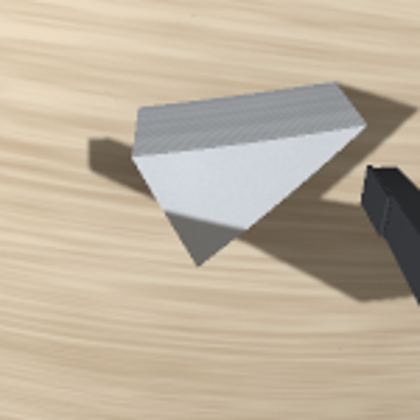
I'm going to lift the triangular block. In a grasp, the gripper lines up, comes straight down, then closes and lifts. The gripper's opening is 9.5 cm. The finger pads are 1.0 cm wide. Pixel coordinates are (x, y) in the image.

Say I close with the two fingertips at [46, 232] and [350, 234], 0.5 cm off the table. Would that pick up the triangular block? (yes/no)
no
